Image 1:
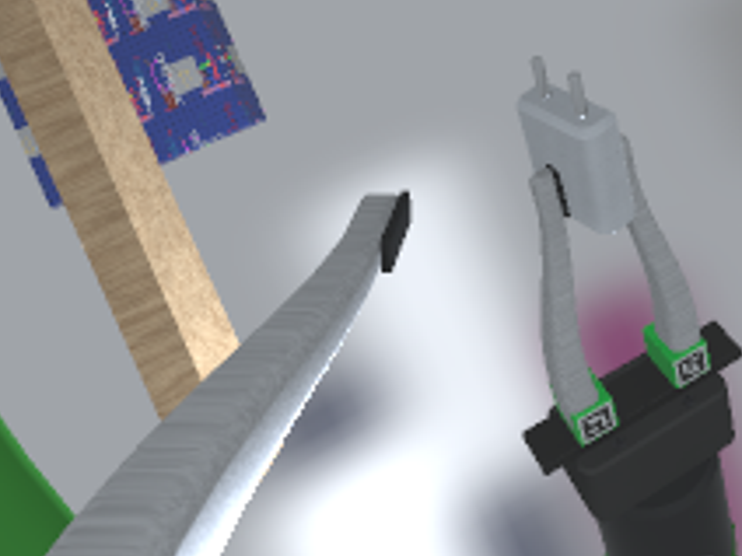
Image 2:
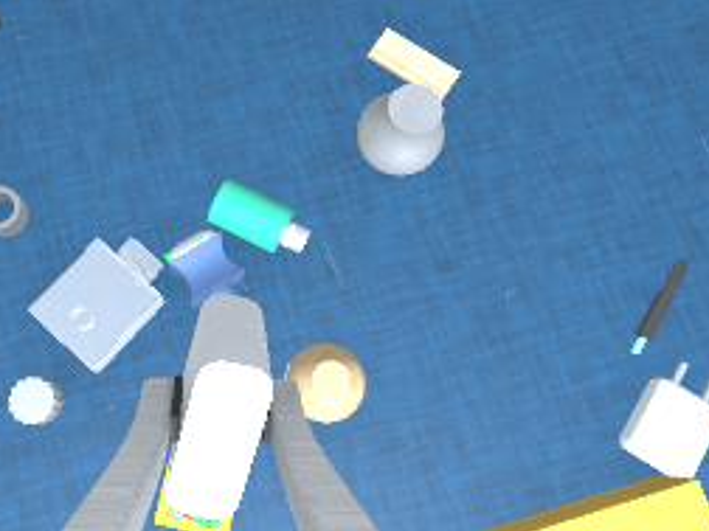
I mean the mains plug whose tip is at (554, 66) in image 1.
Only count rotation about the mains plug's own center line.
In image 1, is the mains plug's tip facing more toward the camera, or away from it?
toward
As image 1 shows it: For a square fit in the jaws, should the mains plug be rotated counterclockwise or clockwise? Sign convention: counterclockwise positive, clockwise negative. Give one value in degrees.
-14
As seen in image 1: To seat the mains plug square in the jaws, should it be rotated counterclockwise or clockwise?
clockwise
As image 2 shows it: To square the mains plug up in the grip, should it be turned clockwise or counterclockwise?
counterclockwise
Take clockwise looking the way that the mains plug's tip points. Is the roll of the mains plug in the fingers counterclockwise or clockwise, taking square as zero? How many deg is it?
14 degrees clockwise
